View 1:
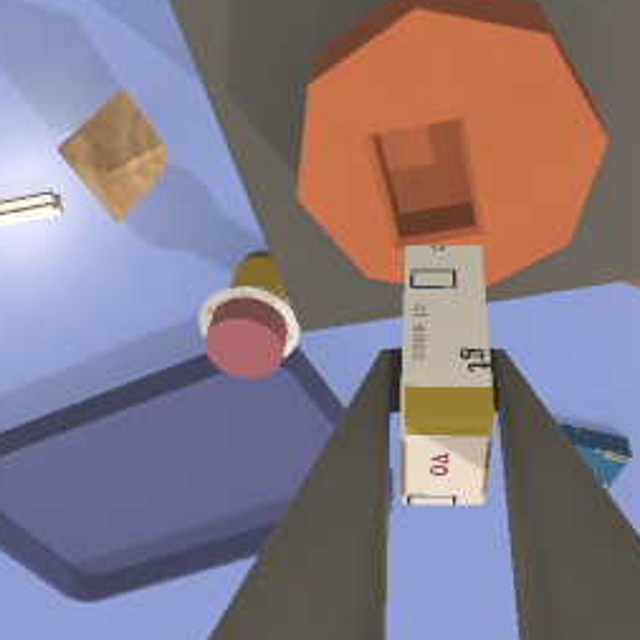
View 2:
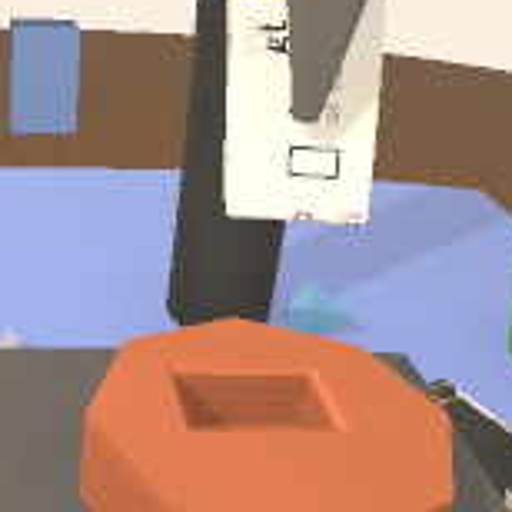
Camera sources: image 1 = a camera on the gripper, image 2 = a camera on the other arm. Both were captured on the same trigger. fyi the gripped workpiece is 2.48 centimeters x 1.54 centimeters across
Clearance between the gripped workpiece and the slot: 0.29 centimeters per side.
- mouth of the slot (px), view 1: (426,185)
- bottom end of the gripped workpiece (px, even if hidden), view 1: (441,288)
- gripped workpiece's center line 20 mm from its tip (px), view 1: (443,355)
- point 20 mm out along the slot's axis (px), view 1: (426,228)
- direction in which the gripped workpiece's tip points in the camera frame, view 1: [0.02, -0.73, 0.68]
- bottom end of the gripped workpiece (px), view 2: (292,206)
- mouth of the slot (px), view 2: (256,396)
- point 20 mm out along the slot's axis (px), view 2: (273,310)
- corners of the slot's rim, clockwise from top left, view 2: (175,367), (310,369), (341,426), (195,425)
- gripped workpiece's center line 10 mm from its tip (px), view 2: (296,154)
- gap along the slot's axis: 43.2 mm
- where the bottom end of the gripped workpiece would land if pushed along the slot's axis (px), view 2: (255,404)
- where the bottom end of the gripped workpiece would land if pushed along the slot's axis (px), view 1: (438,187)
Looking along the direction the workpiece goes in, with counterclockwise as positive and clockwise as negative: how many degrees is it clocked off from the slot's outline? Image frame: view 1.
-12°
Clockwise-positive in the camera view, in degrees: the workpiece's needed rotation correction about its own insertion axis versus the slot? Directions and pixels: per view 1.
-12°
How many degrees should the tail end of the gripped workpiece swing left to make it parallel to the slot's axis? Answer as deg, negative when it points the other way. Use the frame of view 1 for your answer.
0
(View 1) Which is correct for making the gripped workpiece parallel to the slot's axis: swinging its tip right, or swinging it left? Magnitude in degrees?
0°
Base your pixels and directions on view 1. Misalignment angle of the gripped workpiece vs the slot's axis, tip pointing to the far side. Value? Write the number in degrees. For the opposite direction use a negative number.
-5
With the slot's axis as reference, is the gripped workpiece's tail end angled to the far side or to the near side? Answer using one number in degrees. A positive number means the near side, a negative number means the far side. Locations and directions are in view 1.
-5
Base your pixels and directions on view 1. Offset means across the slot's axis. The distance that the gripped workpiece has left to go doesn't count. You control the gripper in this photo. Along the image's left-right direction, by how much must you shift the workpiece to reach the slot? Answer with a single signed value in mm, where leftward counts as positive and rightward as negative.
+3.1 mm
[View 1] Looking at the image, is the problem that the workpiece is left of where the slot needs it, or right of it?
It's right of it.
